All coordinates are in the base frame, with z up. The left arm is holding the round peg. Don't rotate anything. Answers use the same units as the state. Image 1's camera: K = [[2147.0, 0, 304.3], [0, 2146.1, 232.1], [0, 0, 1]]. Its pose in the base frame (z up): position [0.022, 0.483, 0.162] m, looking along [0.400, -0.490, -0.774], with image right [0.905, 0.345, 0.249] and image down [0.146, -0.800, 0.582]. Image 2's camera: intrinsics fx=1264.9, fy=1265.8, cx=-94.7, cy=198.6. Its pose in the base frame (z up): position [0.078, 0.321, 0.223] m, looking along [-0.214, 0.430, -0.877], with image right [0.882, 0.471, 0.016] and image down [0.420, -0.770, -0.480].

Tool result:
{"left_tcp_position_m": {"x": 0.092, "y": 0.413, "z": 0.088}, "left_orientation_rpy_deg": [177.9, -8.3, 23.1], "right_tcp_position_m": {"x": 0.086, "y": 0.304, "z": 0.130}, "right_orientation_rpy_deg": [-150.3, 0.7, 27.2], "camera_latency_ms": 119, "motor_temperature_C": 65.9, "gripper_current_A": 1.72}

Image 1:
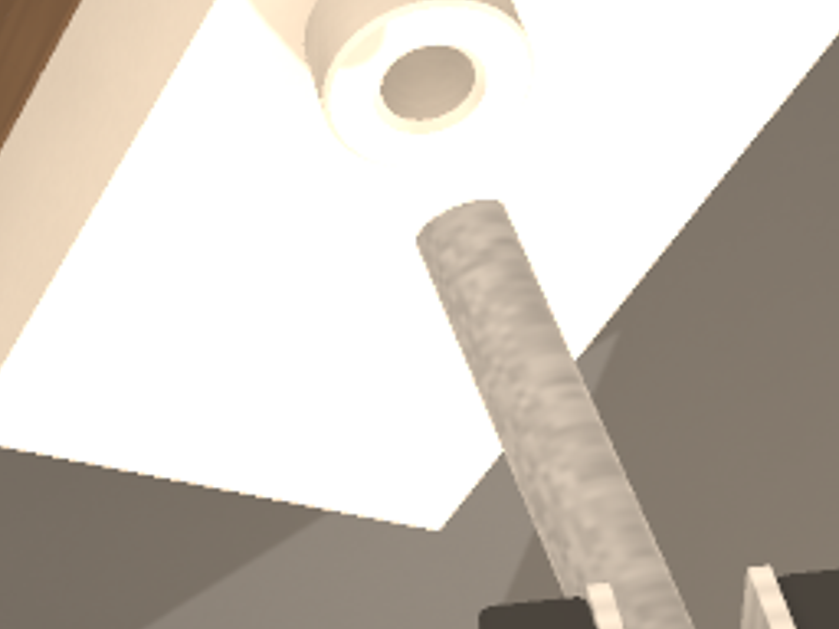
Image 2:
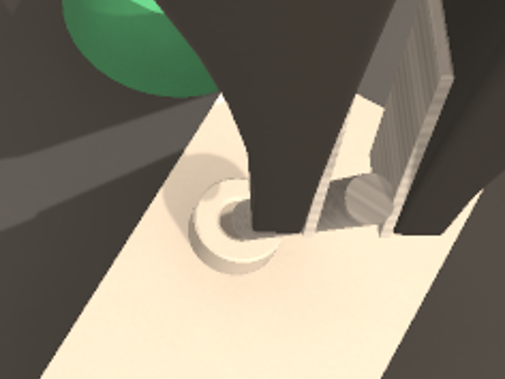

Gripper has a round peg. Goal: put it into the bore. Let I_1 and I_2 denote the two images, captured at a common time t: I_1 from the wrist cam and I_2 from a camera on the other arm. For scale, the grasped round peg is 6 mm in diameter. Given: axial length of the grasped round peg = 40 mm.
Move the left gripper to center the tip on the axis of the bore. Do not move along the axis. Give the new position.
{"x": 0.091, "y": 0.416, "z": 0.088}

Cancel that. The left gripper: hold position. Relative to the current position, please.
{"x": 0.000, "y": 0.000, "z": 0.000}

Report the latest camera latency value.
119 ms
